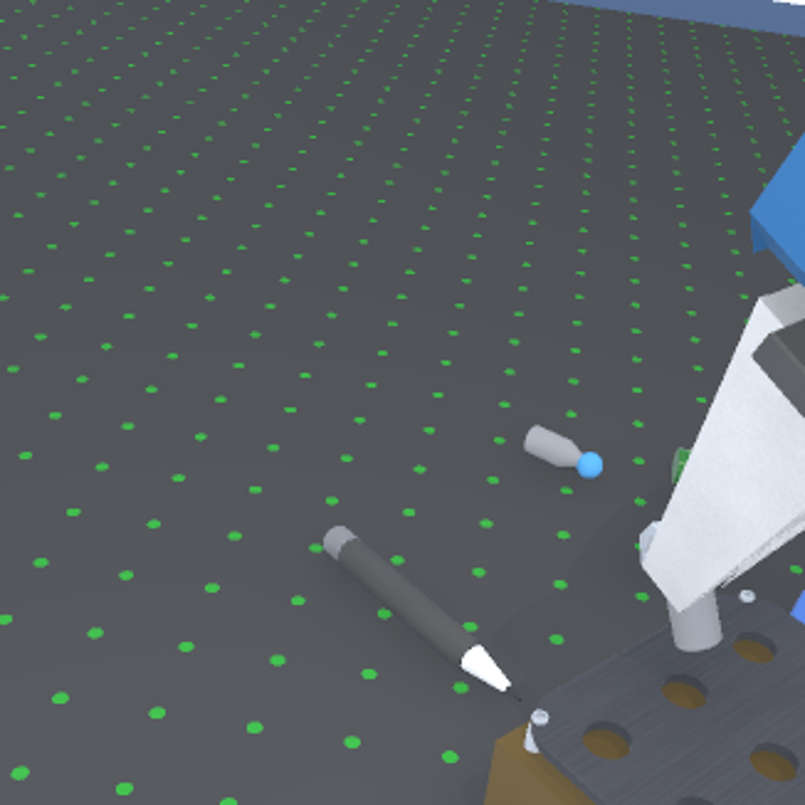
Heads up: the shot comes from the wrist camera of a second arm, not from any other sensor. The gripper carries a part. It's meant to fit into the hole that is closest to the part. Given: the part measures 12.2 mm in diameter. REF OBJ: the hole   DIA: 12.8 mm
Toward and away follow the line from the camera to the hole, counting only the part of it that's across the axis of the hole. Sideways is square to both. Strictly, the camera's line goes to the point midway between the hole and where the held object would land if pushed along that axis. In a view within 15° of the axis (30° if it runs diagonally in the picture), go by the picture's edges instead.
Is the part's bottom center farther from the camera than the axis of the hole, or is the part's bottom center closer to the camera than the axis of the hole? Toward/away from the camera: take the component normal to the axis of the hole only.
Farther

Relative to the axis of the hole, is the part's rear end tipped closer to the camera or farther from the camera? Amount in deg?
Farther, 12°

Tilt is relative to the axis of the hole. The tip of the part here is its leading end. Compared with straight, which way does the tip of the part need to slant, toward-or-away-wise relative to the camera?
Away from the camera

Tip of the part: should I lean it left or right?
Left.

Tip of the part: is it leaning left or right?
Right.

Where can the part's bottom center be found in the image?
[698, 642]

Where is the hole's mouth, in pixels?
[685, 690]

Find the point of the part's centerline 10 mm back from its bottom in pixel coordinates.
[692, 607]

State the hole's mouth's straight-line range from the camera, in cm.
29.2 cm

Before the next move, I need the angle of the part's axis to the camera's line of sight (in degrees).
66°

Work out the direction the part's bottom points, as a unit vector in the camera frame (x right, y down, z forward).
[0.25, 0.89, 0.37]

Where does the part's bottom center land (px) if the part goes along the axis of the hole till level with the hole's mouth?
[687, 674]

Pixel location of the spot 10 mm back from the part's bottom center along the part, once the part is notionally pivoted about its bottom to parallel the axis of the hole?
[708, 613]

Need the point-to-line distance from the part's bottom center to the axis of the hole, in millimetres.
7 mm
